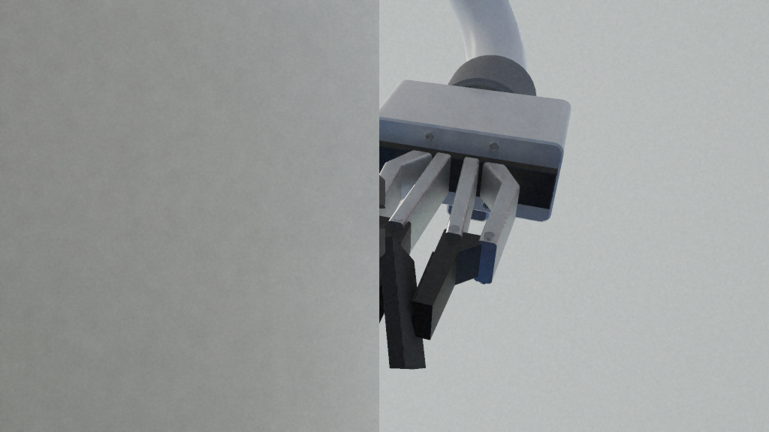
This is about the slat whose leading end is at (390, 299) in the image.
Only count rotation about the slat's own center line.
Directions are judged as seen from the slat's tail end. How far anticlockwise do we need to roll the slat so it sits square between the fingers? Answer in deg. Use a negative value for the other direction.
20
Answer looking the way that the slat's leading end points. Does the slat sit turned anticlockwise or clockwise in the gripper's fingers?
Clockwise
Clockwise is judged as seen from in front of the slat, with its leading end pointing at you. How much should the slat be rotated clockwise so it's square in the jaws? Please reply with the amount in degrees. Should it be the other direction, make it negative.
20
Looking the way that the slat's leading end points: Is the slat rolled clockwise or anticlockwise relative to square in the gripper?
Clockwise
